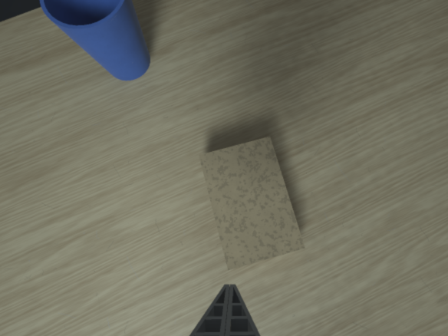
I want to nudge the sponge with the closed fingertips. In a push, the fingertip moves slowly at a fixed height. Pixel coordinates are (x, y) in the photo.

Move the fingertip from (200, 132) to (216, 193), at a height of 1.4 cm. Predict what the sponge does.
It slides, and turns counterclockwise by about 25° (seen from above).
